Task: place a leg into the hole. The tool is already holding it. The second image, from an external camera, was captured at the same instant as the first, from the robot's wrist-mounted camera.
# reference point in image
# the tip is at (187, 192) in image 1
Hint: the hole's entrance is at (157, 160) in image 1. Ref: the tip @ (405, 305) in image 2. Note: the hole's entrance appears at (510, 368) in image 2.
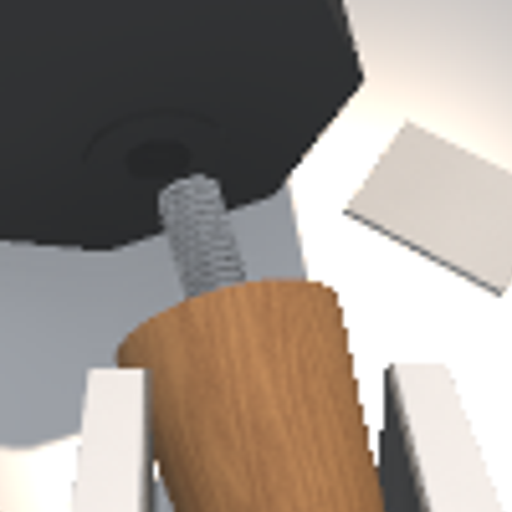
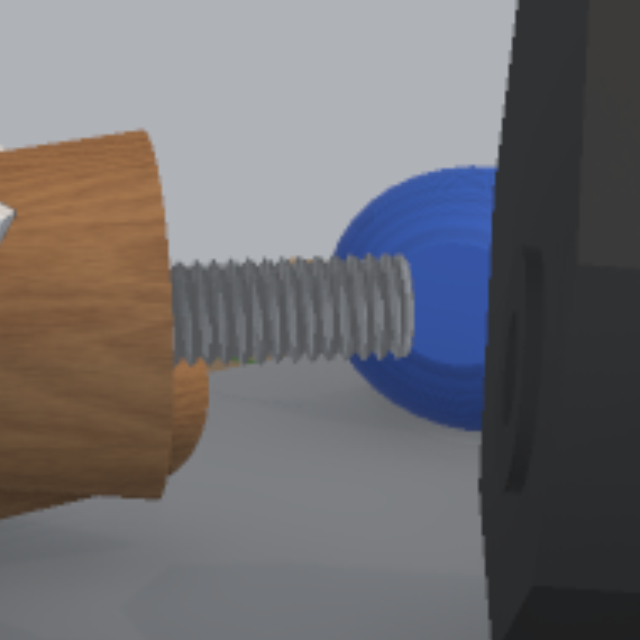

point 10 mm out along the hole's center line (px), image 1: (165, 211)
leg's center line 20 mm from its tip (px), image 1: (221, 309)
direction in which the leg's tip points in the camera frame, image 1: [-0.24, -0.86, 0.45]
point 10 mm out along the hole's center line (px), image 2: (403, 361)
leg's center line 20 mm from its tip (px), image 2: (190, 313)
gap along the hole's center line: 11 mm
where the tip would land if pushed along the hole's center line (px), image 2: (518, 313)
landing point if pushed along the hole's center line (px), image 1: (178, 138)
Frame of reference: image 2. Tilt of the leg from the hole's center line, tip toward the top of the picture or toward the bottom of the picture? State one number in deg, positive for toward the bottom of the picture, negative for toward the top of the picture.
-6
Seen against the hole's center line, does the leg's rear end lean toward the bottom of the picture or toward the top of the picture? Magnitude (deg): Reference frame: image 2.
6° down
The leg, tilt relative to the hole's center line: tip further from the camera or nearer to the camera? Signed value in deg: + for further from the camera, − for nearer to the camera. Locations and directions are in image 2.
7
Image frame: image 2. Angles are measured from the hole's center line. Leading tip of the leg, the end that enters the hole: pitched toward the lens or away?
Away
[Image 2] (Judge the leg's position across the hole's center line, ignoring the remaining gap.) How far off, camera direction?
4 mm too close to the camera.
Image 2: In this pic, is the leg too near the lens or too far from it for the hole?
Too near
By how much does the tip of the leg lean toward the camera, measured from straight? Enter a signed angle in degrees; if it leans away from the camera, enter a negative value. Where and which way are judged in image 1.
6°
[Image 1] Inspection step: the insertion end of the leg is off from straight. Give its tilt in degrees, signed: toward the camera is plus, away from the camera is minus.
6°
